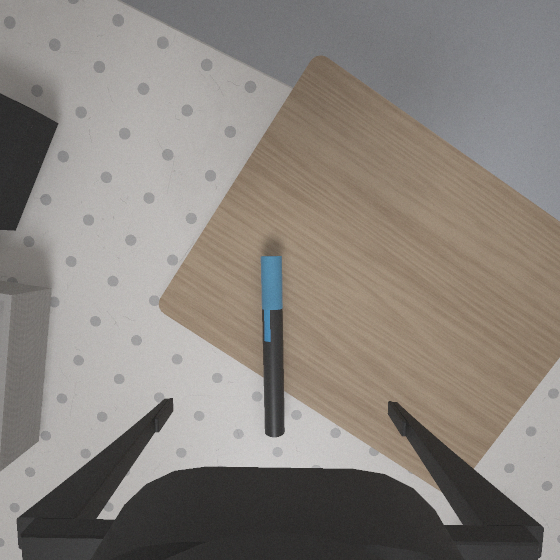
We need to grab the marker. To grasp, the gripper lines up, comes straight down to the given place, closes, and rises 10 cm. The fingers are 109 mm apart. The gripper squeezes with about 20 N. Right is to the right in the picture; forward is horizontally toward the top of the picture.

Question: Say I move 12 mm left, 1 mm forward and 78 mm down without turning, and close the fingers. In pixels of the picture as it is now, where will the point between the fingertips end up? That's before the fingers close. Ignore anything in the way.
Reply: [264, 354]

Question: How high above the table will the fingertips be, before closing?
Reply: 18 mm

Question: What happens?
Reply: The fingers miss it, and close on air.

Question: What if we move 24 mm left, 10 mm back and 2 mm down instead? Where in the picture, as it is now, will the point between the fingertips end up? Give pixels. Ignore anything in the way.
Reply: [233, 422]

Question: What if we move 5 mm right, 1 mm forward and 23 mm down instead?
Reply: [289, 385]

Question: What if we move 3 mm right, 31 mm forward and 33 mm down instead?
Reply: [286, 330]

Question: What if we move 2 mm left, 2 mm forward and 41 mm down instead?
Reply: [278, 371]
